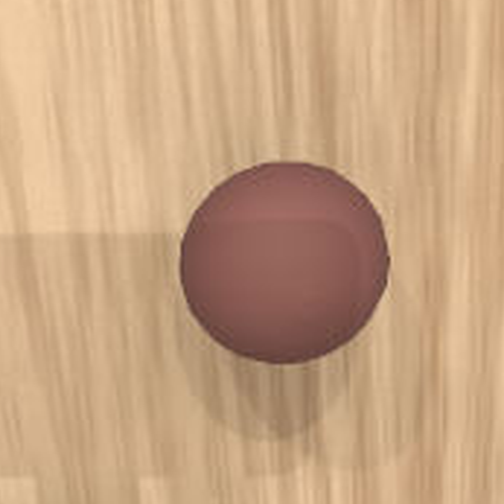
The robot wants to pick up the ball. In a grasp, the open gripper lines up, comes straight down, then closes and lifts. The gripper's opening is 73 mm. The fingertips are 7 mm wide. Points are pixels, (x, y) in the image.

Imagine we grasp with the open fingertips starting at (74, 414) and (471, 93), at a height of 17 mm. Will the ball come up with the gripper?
Yes.
